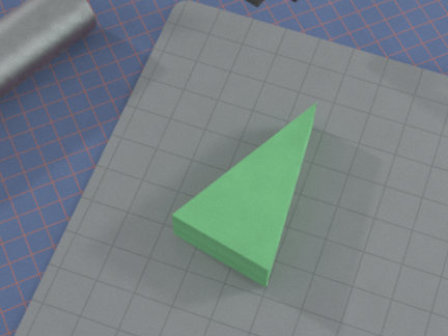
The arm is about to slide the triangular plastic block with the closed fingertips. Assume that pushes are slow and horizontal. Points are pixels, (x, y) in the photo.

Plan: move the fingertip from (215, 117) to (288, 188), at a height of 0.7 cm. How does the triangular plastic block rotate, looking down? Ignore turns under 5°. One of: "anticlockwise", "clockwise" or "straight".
clockwise
